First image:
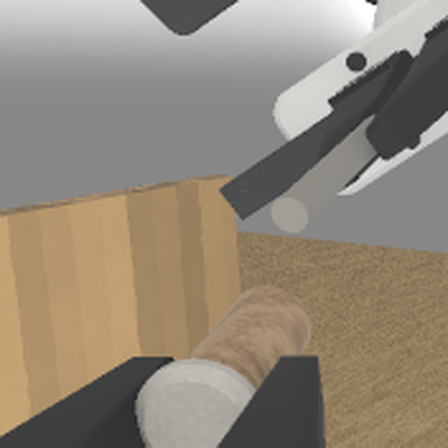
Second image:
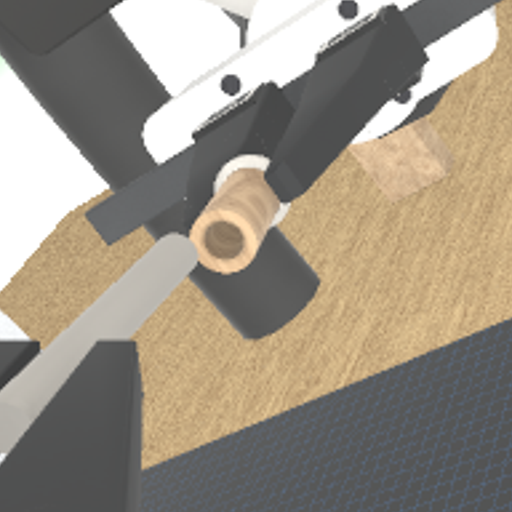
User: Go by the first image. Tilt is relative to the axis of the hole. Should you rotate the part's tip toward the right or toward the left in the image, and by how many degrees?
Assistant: Toward the right, 5°

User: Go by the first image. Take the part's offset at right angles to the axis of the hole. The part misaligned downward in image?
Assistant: No

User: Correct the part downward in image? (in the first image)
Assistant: Yes

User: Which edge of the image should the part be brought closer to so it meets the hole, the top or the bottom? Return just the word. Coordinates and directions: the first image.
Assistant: bottom

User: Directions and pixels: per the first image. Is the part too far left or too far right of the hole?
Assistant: left

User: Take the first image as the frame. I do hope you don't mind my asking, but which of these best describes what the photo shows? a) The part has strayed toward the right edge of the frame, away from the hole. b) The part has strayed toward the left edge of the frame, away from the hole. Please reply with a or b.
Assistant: b

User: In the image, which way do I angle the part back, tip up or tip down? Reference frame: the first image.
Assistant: Tip up

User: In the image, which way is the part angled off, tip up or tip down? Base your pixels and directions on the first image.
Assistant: Tip down
